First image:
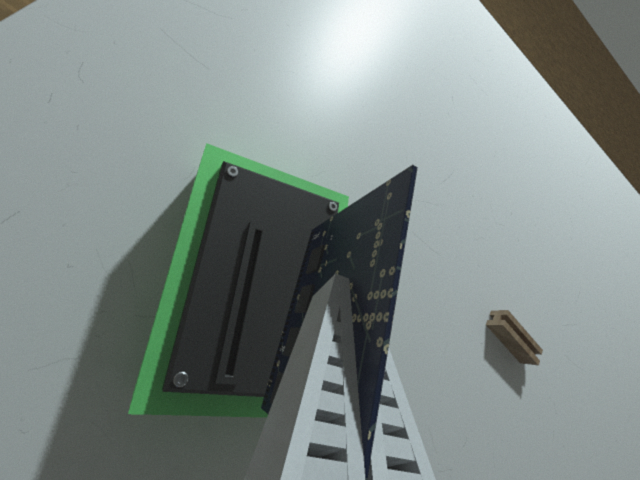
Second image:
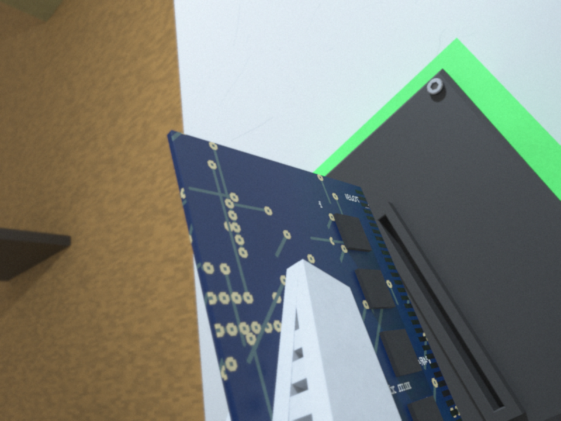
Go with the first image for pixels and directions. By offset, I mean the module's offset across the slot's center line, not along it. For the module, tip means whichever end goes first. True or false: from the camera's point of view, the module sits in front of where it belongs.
False

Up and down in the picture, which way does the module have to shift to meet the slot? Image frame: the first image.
Up

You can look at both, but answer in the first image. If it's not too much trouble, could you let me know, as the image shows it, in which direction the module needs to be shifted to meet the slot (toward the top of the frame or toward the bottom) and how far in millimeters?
Toward the top of the frame, 7.6 mm

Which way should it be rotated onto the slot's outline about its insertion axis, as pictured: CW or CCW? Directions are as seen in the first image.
CCW

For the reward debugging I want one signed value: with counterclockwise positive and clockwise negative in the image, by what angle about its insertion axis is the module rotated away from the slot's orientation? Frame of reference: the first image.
-7°

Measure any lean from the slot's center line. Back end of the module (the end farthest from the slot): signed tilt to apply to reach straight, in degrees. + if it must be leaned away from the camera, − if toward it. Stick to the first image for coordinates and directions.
2°

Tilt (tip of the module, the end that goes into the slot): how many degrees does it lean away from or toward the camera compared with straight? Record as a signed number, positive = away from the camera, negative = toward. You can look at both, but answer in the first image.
2°
